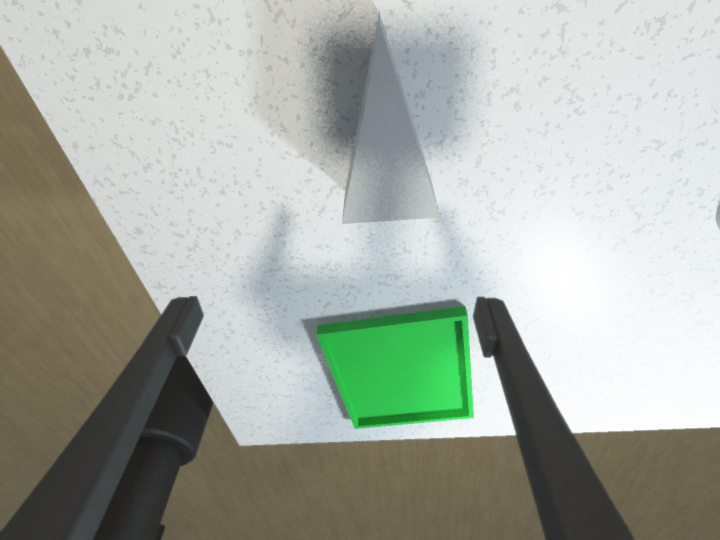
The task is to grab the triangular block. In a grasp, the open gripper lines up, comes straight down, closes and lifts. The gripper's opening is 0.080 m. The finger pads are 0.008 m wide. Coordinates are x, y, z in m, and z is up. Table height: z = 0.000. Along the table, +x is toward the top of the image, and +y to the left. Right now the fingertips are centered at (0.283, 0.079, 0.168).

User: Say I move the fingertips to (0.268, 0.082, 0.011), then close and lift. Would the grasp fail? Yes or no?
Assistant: Yes

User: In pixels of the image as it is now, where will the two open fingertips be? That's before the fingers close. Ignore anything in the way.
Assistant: (282, 142) and (413, 141)
